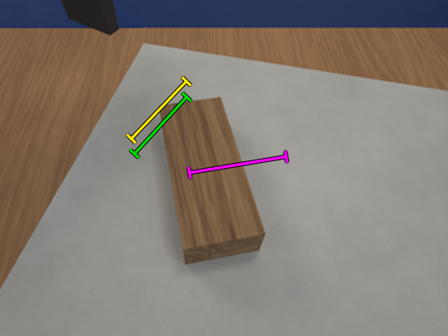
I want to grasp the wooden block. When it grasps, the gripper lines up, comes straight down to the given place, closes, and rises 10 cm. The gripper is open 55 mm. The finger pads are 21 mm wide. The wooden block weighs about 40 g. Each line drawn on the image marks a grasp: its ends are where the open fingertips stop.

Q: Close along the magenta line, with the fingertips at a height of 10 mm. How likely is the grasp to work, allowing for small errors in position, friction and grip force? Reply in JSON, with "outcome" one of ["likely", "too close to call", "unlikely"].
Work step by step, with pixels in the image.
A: Open fingertips: [189, 172] and [286, 156]
Way in: a finger hits the wooden block at [191, 178].
Answer: {"outcome": "unlikely"}
